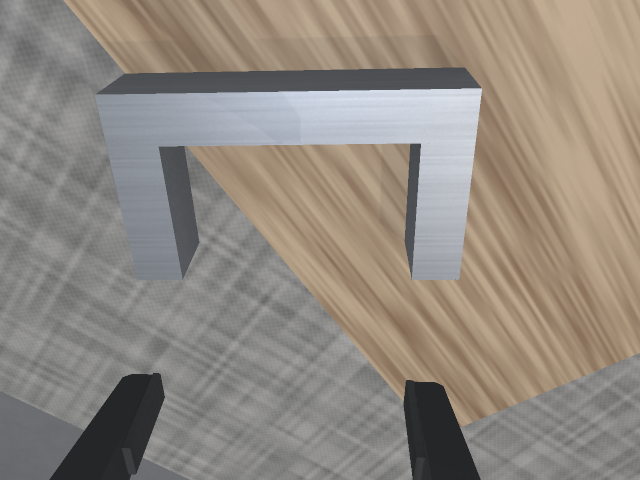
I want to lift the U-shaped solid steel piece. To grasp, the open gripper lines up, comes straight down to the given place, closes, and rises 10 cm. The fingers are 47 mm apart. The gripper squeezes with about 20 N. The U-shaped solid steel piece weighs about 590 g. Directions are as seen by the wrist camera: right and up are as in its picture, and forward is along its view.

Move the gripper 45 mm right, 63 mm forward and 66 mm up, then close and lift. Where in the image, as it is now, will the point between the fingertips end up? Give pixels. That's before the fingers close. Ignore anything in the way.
(442, 118)

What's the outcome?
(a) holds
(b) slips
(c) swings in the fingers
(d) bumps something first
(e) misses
d

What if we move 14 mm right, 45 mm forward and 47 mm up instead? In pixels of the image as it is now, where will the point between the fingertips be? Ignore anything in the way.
(346, 175)

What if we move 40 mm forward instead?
(293, 347)

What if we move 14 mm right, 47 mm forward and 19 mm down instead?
(343, 410)
